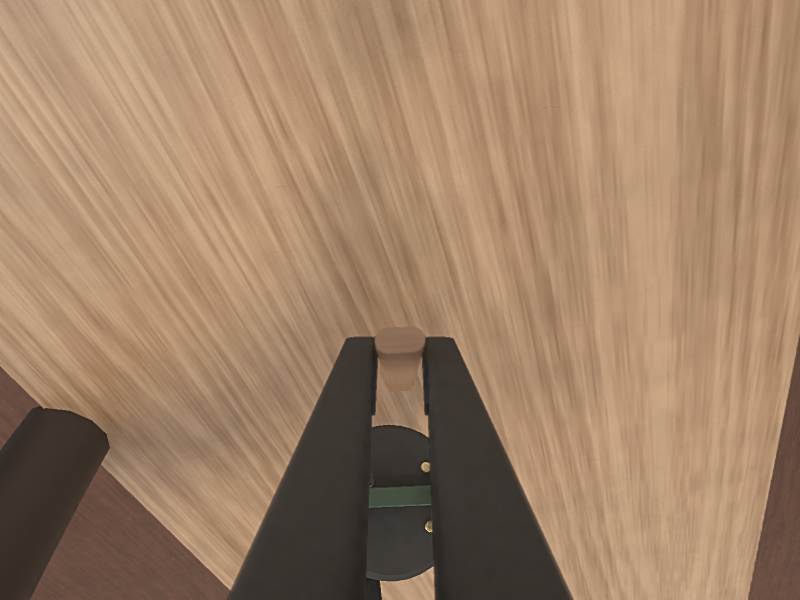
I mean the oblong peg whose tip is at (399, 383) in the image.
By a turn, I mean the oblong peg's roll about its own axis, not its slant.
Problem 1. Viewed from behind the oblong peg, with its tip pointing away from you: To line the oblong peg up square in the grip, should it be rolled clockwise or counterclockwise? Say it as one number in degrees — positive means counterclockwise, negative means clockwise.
-3
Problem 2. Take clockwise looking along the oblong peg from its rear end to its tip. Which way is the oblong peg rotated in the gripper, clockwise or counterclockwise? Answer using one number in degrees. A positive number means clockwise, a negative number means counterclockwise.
-3
